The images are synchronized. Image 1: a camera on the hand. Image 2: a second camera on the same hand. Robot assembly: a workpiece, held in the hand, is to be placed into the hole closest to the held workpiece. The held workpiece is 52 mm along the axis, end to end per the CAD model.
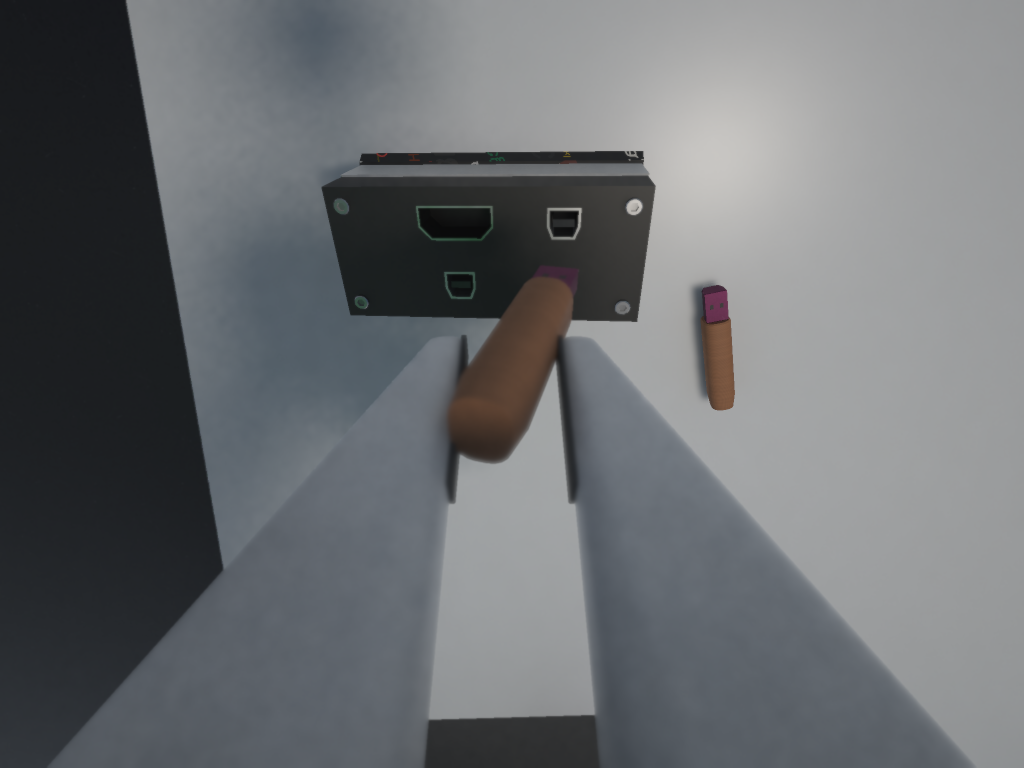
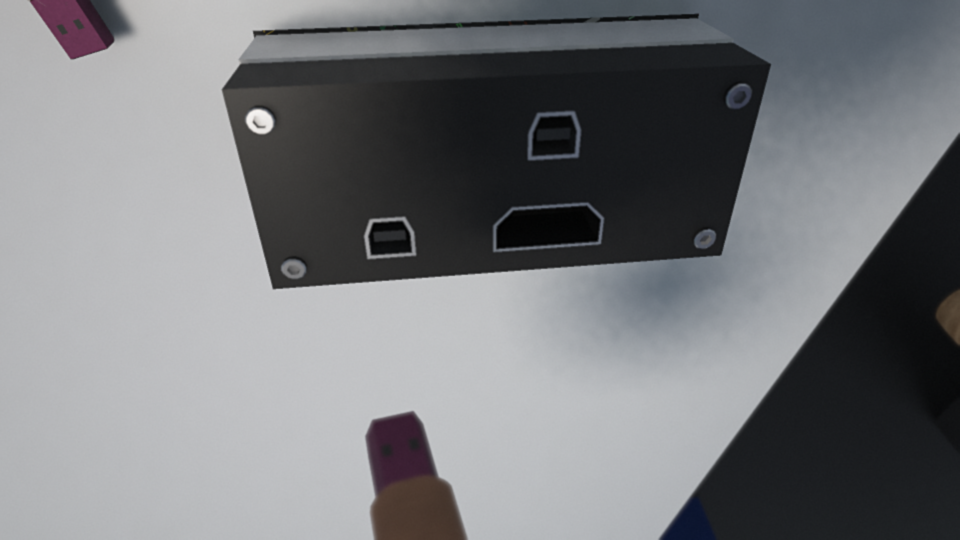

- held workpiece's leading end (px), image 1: (558, 283)
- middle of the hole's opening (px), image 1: (563, 223)
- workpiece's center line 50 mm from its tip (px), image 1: (484, 423)
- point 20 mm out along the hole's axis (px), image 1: (563, 244)
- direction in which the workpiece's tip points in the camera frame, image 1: [0.27, -0.53, 0.81]
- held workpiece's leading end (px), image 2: (394, 432)
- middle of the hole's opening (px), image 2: (389, 237)
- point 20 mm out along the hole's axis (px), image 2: (388, 296)
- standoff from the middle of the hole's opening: 0.0499 m
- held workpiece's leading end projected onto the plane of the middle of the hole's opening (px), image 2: (394, 241)
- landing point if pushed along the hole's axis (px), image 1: (560, 220)

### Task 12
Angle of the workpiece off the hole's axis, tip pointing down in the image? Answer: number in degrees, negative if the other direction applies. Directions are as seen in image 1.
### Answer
0

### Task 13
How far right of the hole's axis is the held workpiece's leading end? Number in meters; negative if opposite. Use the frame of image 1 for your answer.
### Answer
-0.0009

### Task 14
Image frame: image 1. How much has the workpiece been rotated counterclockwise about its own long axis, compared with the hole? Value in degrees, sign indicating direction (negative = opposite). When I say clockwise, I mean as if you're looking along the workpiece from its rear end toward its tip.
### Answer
-1

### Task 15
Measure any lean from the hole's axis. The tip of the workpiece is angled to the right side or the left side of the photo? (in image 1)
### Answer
It is angled to the right side.

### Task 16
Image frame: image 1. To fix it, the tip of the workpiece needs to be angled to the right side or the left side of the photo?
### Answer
It needs to be angled to the left side.

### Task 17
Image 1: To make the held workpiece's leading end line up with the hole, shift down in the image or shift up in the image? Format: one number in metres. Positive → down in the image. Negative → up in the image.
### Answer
0.0009

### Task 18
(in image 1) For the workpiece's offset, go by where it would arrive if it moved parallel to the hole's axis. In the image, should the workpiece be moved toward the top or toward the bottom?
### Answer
Bottom
